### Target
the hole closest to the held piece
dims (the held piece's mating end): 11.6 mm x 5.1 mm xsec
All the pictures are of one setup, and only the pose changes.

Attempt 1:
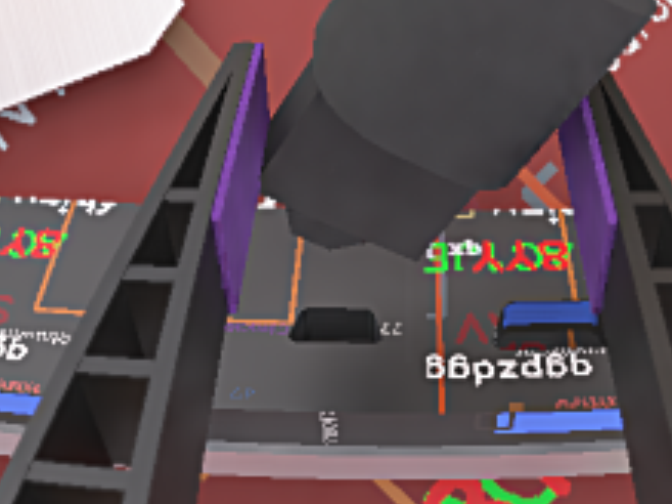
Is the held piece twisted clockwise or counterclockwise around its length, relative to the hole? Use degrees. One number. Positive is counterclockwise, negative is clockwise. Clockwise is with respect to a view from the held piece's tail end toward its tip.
2
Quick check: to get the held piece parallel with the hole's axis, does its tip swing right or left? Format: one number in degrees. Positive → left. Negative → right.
-32
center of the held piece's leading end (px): (310, 235)
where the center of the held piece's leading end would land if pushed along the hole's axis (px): (318, 308)

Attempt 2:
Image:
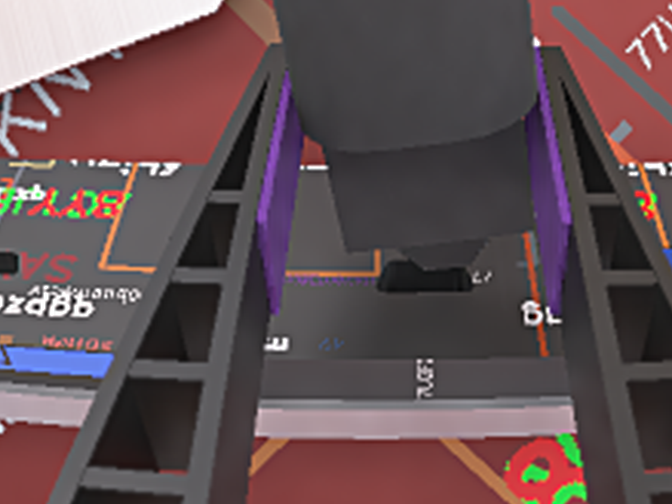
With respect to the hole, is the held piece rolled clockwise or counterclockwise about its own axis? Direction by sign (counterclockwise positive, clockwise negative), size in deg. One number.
-1
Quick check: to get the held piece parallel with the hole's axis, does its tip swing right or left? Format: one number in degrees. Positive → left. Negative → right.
9
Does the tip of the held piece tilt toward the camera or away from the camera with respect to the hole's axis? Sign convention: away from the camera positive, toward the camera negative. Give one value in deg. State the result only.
-6
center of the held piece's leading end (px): (447, 262)
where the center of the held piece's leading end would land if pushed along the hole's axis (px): (446, 278)

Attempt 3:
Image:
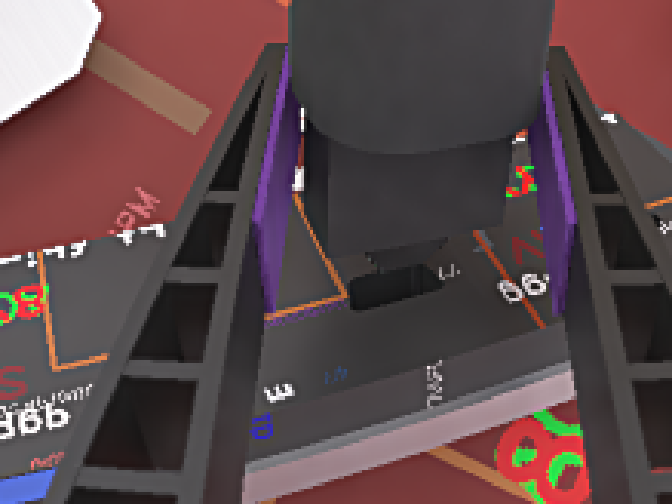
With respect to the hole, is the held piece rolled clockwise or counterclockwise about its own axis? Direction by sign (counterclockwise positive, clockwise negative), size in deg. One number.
0
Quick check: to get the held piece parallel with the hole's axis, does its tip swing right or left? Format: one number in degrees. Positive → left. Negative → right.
-5
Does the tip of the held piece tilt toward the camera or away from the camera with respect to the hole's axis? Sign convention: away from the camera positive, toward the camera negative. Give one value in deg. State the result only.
-3
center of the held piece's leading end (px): (399, 262)
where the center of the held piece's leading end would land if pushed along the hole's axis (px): (399, 269)

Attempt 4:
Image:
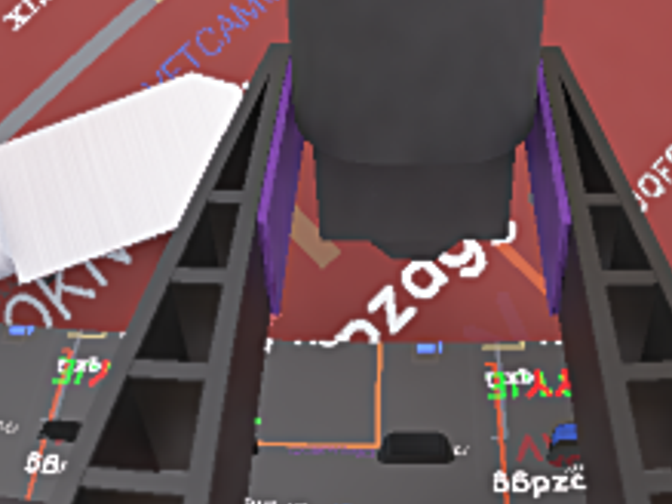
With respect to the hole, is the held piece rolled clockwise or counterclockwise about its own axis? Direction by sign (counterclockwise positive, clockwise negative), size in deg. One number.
0
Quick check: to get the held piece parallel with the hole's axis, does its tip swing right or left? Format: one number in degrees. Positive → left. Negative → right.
0
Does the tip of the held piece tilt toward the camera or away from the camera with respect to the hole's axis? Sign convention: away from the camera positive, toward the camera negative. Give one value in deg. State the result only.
0
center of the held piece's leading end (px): (414, 253)
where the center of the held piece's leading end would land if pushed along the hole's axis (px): (415, 447)
